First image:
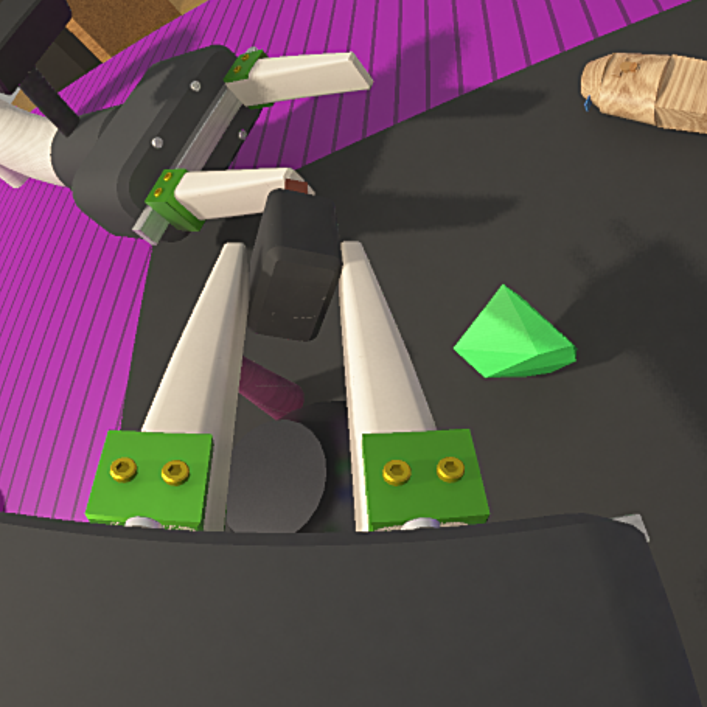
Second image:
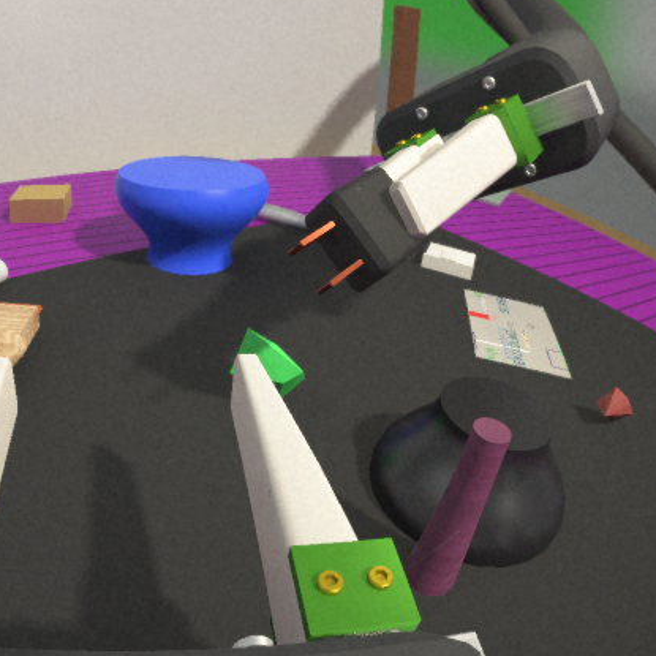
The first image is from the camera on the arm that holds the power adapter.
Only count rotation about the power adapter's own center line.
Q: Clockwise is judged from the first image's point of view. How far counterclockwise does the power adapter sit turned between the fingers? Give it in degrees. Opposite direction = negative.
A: -16

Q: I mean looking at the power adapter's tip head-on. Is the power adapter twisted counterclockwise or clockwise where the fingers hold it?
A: counterclockwise

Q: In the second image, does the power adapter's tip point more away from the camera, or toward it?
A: toward

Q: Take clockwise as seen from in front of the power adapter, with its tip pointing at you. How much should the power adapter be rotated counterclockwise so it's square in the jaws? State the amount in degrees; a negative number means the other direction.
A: -16

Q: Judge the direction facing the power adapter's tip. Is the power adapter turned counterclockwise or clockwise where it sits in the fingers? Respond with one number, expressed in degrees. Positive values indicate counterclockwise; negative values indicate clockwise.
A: 16
